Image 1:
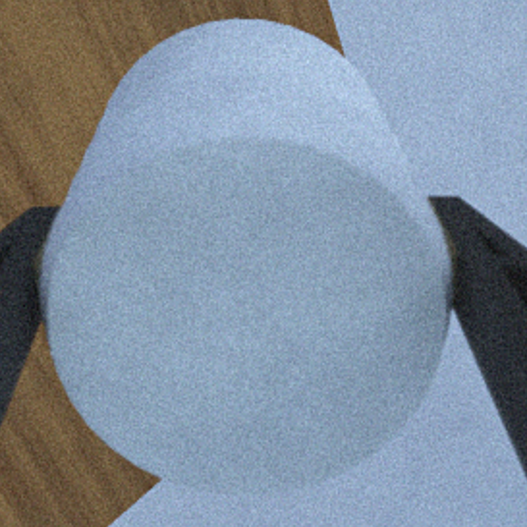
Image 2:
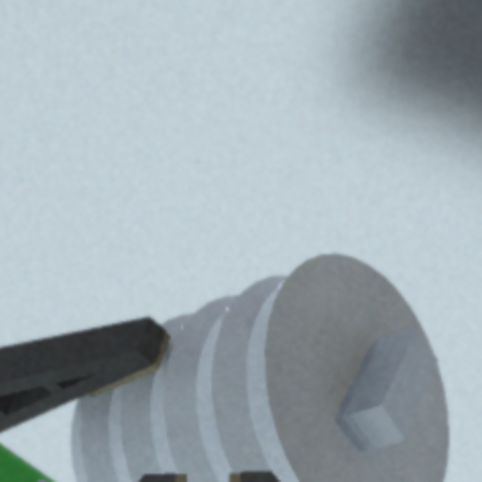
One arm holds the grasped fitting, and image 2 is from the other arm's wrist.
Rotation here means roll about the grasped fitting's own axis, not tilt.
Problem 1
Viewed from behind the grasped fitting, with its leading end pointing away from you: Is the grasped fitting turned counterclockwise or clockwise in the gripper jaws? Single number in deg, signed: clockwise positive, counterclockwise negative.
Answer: -12
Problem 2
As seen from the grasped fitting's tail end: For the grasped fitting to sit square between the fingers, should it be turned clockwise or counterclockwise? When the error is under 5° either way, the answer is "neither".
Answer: clockwise
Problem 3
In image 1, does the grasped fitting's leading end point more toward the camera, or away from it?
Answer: away
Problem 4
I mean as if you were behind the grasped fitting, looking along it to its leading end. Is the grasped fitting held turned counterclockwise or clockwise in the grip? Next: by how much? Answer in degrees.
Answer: counterclockwise, 12°
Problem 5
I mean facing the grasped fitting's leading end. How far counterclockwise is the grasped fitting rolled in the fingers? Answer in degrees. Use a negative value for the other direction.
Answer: -12
